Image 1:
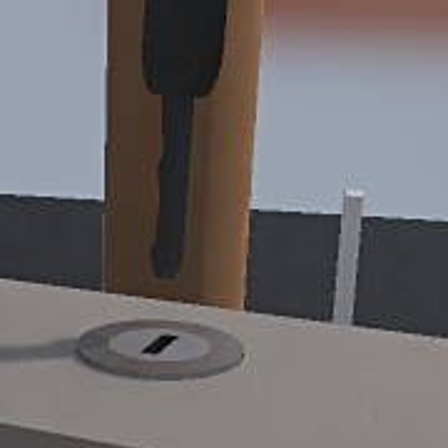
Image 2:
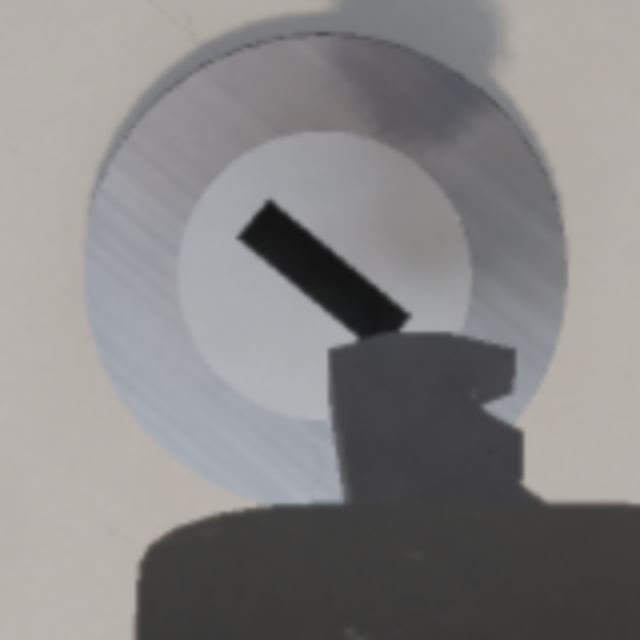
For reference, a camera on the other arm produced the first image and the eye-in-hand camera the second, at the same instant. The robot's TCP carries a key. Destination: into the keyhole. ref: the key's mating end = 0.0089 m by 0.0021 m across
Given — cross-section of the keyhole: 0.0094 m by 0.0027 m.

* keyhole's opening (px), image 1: [159, 344]
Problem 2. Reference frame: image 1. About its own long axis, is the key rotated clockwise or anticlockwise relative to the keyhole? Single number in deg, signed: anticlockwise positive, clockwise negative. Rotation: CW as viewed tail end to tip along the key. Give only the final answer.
39
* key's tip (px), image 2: [417, 353]
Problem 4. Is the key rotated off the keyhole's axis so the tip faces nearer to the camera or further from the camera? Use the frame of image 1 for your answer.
nearer
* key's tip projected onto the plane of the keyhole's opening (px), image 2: [416, 315]
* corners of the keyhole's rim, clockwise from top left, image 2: [269, 197], [412, 315], [378, 355], [235, 237]
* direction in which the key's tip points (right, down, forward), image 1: [-0.06, 0.97, 0.22]
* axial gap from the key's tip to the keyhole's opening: 8.9 mm
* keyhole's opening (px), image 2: [324, 276]
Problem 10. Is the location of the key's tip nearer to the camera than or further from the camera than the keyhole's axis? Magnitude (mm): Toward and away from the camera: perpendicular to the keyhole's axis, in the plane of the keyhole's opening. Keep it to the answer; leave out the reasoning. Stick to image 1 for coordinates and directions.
5.1 mm further
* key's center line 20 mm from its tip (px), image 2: [454, 487]
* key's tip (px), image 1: [164, 277]
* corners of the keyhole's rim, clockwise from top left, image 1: [139, 352], [162, 334], [179, 336], [157, 355]
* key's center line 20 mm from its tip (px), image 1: [173, 141]
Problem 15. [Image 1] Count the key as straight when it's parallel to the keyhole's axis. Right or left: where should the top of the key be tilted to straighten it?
left
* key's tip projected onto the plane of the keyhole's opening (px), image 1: [161, 333]
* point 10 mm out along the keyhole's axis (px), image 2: [318, 316]
